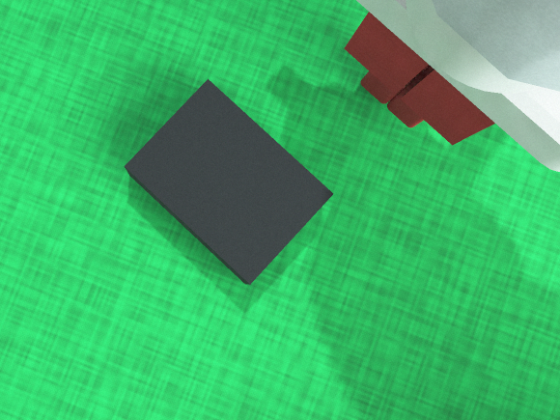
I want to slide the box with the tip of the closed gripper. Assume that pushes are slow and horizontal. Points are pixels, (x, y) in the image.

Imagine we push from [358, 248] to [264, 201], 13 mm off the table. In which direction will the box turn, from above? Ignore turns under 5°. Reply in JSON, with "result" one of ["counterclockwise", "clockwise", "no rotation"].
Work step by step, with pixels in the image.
In the image, it goes mostly left.
The center of mass is at [227, 184].
The push's line passes through the center of mass.
Pushing left, through the center of mass, slides it with almost no turn.
Answer: {"result": "no rotation"}
